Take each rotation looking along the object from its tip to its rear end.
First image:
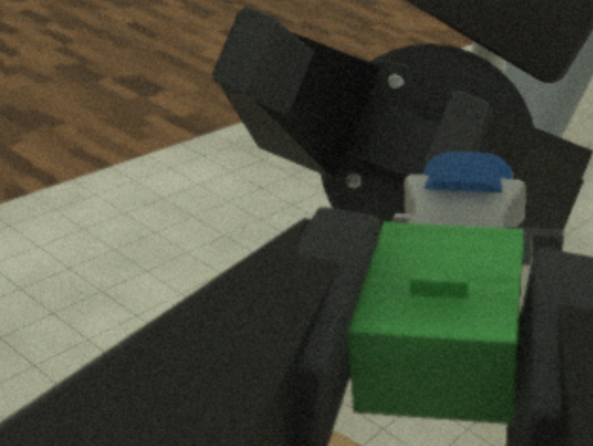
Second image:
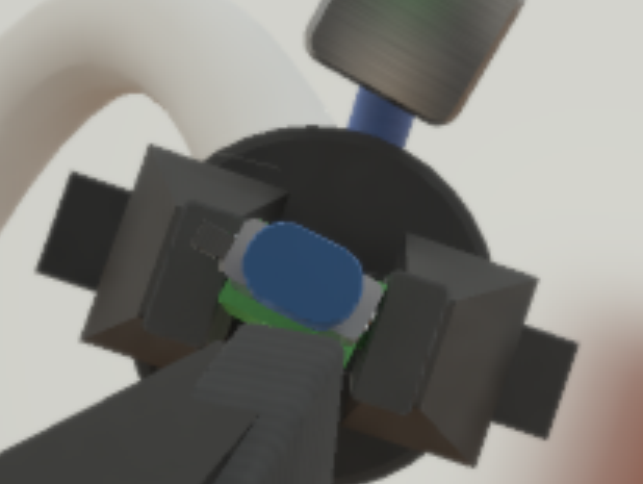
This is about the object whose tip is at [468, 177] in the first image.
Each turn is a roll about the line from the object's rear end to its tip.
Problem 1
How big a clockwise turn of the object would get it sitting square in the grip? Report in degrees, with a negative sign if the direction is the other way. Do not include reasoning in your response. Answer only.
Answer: -8.8

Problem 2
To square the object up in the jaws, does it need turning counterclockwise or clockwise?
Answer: Counterclockwise
